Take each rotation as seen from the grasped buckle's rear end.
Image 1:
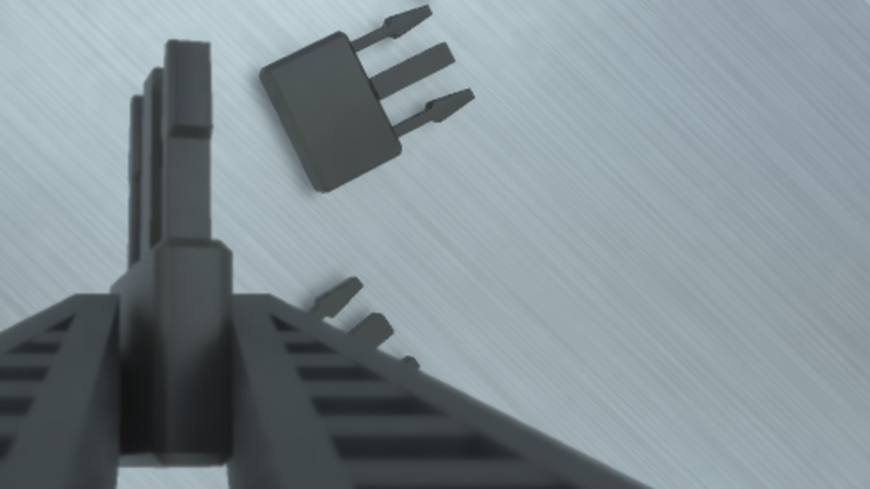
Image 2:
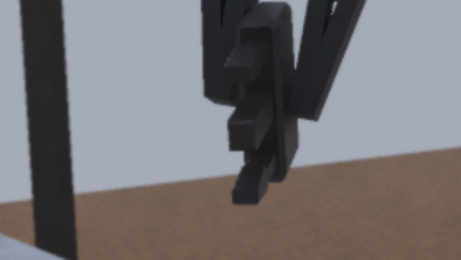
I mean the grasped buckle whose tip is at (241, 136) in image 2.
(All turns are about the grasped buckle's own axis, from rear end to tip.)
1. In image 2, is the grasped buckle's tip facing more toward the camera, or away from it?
Toward
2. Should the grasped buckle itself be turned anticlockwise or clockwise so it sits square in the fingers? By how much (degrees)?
11.6° anticlockwise
